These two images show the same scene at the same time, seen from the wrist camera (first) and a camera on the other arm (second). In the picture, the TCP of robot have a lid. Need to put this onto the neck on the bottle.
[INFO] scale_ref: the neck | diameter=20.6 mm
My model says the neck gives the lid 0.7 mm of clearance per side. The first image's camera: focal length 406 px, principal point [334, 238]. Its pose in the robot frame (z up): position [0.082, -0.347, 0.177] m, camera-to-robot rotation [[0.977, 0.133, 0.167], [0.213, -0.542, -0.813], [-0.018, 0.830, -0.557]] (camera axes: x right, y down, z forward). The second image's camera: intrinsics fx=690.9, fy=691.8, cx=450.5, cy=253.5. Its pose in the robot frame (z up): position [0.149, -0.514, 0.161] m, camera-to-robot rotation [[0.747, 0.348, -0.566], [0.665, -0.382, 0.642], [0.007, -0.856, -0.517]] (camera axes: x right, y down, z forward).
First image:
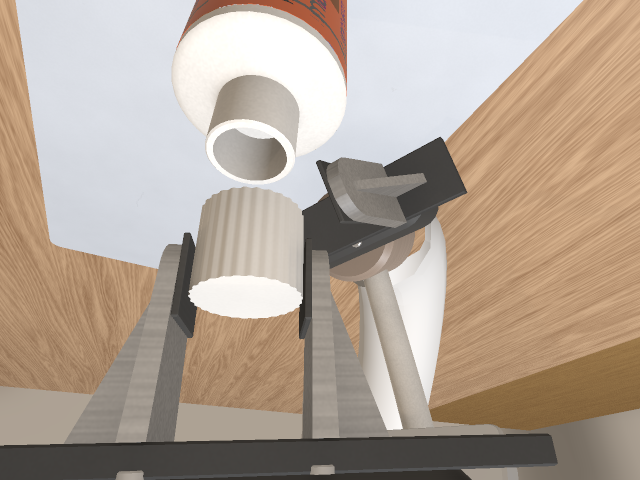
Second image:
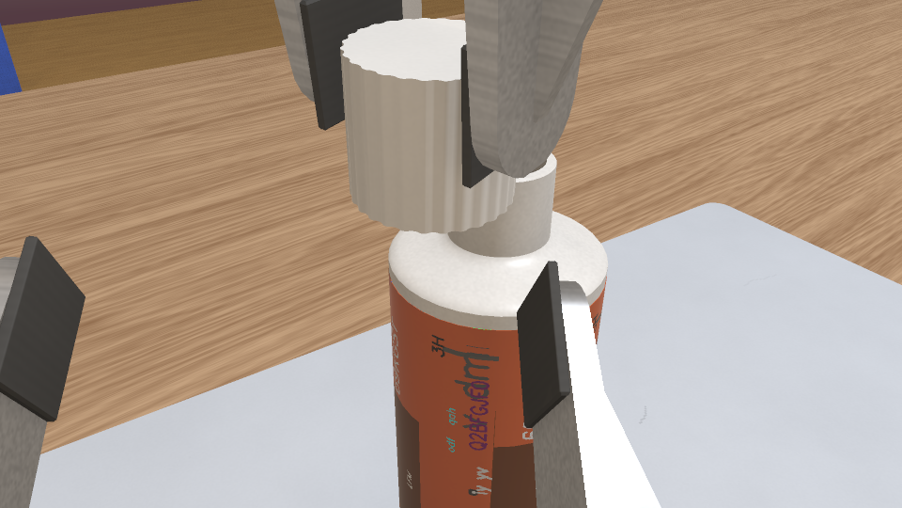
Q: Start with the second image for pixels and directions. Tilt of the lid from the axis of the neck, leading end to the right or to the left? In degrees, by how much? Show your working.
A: Leading end at [432, 188]
20 mm back along its center line: [434, 71]
If it were straight, that would be at [431, 68]
The difference has a component of 2.9 px to the right
At about 6.67 px/mm, that's 2.9 / 6.67 = 0.4 mm
Its tail end leans asin(0.4 / 20) = 1° that way, so its leading end points to the left
Answer: left, 1 degree

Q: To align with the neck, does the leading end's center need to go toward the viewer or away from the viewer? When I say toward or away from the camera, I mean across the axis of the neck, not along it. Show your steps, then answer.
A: The second image: leading end at [432, 188], neck at [502, 157]
The first image: leading end at [253, 217], neck at [250, 156]
Let g be the gap along the axis, d the offset away from the second image's camera, and s the offset to the right in the second image
s ≈ -12.1 mm
In the second image it looks -5.5 mm out along the axis: 0.92 g + 0.39 d + 0.02 s = -5.5
In the first image it looks 15.9 mm out along the axis: 0.72 g - 0.49 d - 0.49 s = 15.9
Solving: g = 1.8 mm, d = -17.7 mm
Answer: away

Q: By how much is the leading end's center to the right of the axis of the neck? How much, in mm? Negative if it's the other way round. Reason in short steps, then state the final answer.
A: Leading end at [432, 188], neck at [502, 157]
Gap along the axis ≈ 1.8 mm
Pushed straight on, it lands at [432, 198]
Its miss has a component of 68.3 px to the left
Scale that way ≈ 5.63 px/mm
Offset = 68.3 / 5.63 = 12.1 mm
Answer: -12.1

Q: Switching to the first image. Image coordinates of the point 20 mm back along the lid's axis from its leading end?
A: [248, 285]

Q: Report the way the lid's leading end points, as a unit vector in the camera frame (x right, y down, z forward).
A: [-0.04, -0.86, 0.51]

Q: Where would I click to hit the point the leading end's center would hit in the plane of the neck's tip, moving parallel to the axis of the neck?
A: [254, 212]

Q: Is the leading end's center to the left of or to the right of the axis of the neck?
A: right

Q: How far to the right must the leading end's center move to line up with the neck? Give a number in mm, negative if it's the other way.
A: -3.3
